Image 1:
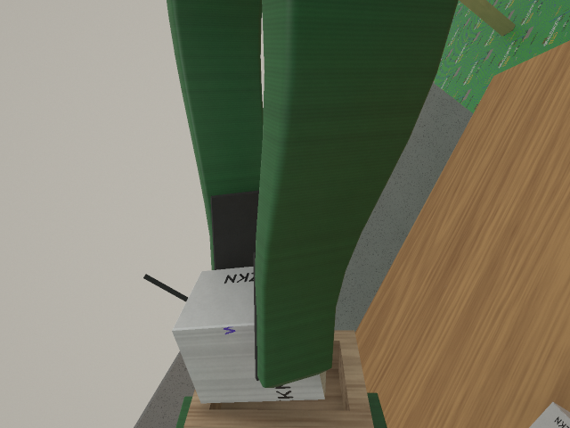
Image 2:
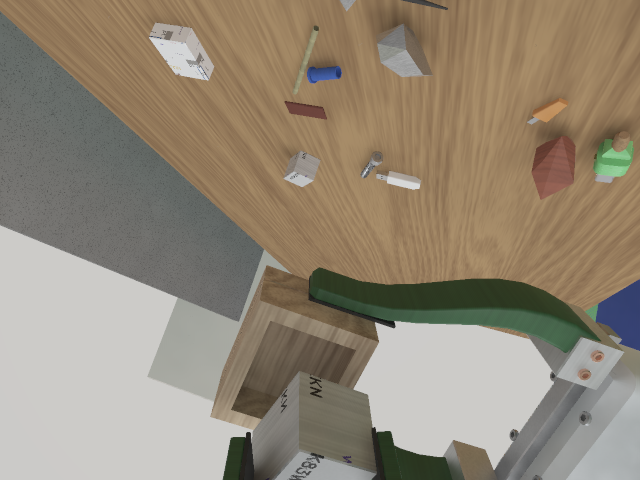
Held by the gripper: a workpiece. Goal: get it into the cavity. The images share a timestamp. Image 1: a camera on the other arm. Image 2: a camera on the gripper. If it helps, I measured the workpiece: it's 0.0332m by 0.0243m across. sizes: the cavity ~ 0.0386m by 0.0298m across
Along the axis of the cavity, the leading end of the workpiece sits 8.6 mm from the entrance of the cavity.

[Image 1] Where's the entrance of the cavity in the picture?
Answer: (281, 371)
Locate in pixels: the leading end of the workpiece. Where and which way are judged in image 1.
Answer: (268, 366)
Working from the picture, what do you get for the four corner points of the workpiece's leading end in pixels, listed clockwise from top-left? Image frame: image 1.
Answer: (224, 339), (326, 333), (323, 399), (203, 403)
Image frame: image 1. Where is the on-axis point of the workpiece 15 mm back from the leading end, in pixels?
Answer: (257, 325)
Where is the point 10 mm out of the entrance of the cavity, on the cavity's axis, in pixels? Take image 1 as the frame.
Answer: (280, 344)
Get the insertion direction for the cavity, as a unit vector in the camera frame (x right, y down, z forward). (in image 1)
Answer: [0.02, 0.93, 0.37]
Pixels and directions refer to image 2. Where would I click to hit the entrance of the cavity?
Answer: (291, 380)
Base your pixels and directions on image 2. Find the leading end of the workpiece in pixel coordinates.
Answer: (308, 412)
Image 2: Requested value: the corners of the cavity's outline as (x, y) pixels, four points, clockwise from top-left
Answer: (270, 320), (356, 350), (311, 434), (230, 409)
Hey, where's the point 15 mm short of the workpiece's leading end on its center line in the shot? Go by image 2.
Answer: (309, 455)
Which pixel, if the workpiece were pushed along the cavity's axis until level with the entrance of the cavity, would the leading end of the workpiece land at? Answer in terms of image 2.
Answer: (308, 394)
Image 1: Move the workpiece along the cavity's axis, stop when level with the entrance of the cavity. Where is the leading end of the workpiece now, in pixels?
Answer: (269, 389)
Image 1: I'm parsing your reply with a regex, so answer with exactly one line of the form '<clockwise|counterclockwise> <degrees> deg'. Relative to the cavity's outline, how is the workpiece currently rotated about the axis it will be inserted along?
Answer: clockwise 6 deg
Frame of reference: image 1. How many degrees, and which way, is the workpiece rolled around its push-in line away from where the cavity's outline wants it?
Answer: 6° clockwise.
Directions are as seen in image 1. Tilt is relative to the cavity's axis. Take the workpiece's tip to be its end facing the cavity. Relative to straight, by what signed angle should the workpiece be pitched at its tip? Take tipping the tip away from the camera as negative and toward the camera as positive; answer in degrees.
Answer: +4°
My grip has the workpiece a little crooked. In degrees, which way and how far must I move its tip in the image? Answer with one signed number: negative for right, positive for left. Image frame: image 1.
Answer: 10°
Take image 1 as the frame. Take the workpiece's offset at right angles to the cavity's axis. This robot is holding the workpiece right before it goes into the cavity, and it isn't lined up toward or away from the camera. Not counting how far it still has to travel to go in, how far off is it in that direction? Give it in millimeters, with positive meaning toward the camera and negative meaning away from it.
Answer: +7.2 mm
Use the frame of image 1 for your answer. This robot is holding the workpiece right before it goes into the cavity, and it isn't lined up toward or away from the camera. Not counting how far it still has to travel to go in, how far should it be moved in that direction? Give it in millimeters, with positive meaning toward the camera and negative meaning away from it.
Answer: -7.2 mm
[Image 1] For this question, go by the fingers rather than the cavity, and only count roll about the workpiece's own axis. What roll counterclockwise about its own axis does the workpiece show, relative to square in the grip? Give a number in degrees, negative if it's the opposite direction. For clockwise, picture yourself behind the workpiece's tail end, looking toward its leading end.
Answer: -30
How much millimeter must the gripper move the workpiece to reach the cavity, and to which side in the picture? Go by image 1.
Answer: 3.6 mm to the right
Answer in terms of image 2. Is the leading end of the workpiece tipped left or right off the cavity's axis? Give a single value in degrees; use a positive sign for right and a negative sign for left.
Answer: -1
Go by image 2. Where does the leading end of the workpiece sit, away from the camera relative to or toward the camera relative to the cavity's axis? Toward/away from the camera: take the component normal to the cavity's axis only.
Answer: away
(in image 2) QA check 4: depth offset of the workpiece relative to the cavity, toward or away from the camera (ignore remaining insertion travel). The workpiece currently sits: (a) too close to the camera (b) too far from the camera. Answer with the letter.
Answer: b
